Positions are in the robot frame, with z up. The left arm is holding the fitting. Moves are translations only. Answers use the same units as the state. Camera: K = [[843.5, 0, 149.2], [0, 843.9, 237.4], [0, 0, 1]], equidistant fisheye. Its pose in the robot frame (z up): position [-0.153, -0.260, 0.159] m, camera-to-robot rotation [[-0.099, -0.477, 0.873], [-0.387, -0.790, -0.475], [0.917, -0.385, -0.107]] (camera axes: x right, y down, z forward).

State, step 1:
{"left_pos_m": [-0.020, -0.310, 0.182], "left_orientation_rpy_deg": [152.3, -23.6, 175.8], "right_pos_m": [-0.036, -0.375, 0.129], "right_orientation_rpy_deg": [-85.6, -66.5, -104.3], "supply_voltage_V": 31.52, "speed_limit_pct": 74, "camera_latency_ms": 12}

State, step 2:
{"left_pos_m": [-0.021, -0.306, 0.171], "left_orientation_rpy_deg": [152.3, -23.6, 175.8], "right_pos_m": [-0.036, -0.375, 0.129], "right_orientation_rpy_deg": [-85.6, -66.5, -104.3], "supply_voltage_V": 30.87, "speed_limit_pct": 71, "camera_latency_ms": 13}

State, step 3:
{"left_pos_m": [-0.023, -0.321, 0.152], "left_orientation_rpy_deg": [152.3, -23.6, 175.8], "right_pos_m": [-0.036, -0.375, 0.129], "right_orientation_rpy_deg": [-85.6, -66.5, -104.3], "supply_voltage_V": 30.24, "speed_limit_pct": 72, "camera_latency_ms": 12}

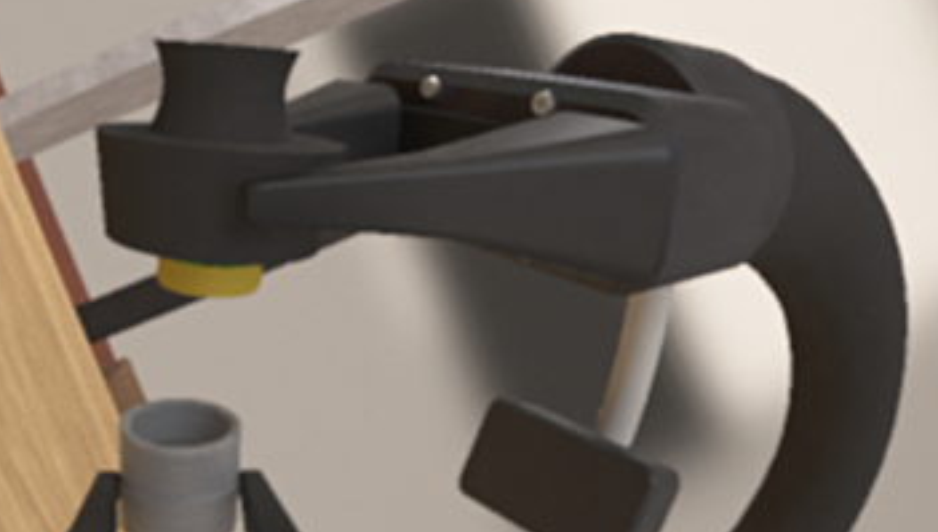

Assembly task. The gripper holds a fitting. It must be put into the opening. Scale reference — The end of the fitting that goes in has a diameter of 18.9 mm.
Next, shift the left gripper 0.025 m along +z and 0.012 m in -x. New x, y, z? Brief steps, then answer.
Now at [-0.023, -0.321, 0.152]
Move by [-0.012, 0.000, 0.025]
x: -0.023 - 0.012 = -0.035
y: -0.321 + 0.000 = -0.321
z: 0.152 + 0.025 = 0.177
So: [-0.035, -0.321, 0.177]
